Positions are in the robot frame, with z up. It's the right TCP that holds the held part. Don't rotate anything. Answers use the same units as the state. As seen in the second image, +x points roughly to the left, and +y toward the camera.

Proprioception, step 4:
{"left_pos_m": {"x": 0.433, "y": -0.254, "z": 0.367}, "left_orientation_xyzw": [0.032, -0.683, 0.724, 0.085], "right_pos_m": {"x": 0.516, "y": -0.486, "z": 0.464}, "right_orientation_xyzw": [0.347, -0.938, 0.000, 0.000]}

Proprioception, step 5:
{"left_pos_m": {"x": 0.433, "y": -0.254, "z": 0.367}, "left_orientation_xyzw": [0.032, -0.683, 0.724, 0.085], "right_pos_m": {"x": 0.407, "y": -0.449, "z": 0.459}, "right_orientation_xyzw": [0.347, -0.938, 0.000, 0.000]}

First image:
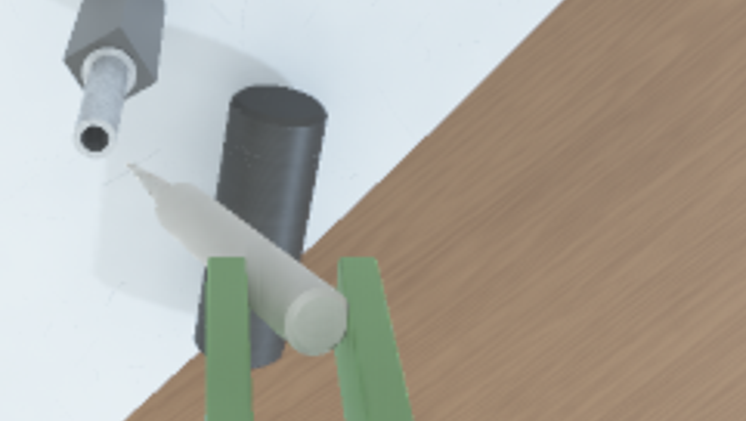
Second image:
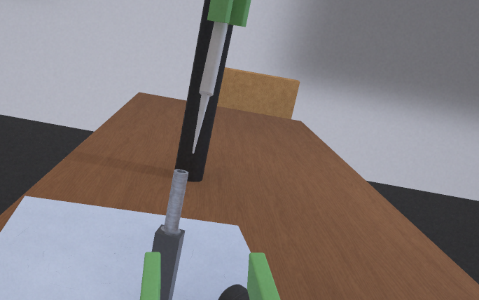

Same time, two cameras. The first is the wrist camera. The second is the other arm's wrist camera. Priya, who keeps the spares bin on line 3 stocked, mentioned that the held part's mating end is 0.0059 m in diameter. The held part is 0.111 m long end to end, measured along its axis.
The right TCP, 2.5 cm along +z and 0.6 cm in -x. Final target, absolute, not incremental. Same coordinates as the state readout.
{"x": 0.401, "y": -0.449, "z": 0.484}
